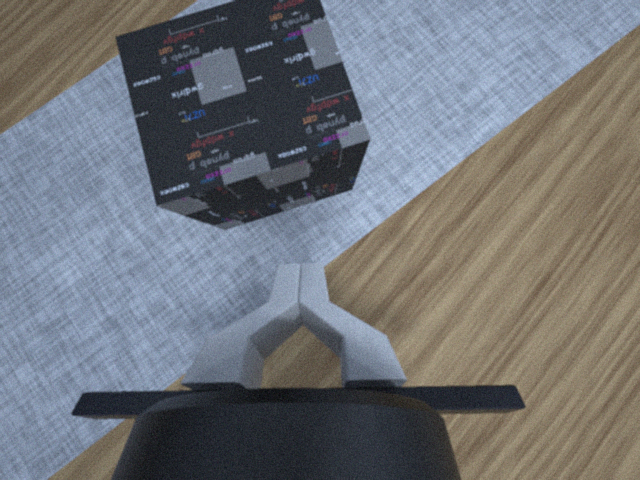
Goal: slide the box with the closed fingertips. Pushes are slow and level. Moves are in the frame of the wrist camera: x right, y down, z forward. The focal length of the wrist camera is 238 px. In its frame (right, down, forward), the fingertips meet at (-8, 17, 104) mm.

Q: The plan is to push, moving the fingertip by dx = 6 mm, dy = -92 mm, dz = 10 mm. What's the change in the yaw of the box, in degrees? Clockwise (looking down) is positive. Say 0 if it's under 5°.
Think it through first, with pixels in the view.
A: The push goes from (302, 278) to (315, 83).
In the view, it goes mostly up.
The center of mass is at (259, 129). Projected to the push's height, it's at (246, 103).
The push's line passes right of the center of mass.
Pushing up, right of the center of mass, turns it counterclockwise.
Answer: -35

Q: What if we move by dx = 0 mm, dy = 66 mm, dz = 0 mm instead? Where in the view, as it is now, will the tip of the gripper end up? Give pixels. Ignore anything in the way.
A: (302, 429)

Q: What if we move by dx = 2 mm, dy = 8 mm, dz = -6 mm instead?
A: (307, 301)

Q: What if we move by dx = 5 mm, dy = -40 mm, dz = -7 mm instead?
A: (314, 183)

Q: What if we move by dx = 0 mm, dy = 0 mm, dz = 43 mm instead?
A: (307, 267)

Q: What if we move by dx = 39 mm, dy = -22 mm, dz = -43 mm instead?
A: (441, 219)

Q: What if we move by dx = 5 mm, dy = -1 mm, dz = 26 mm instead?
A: (315, 269)

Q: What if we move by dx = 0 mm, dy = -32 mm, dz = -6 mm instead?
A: (301, 203)

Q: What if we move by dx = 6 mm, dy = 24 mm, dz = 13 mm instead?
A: (316, 323)
